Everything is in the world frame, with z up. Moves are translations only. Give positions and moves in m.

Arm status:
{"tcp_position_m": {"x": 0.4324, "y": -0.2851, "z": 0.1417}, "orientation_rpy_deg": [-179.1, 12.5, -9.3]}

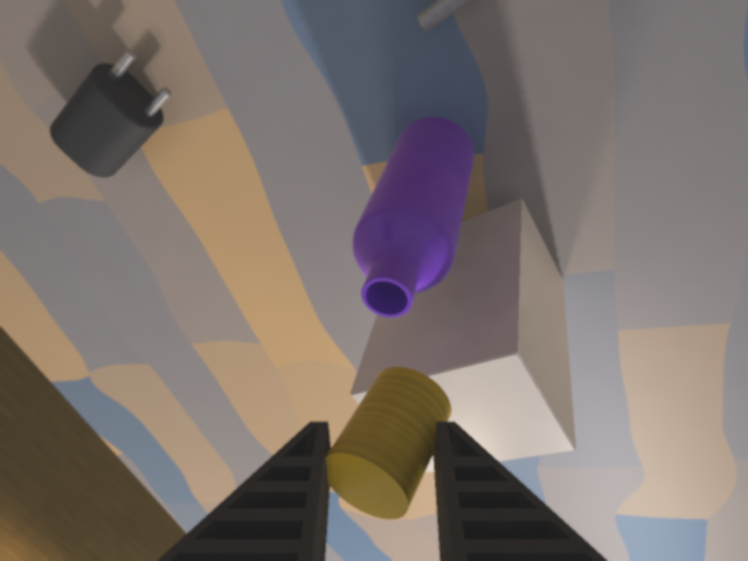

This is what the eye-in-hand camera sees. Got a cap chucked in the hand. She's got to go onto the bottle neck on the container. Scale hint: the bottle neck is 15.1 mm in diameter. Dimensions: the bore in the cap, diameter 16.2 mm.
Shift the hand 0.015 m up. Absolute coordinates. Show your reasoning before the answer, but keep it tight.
Now at {"x": 0.4324, "y": -0.2851, "z": 0.1417}
Move by {"x": 0.0000, "y": 0.0000, "z": 0.0150}
x: 0.4324 + 0.0000 = 0.4324
y: -0.2851 + 0.0000 = -0.2851
z: 0.1417 + 0.0150 = 0.1567
=> {"x": 0.4324, "y": -0.2851, "z": 0.1567}
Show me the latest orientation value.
[-179.1, 12.5, -9.3]
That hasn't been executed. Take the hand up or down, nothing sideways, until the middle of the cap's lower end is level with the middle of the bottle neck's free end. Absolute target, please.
{"x": 0.4324, "y": -0.2851, "z": 0.1102}
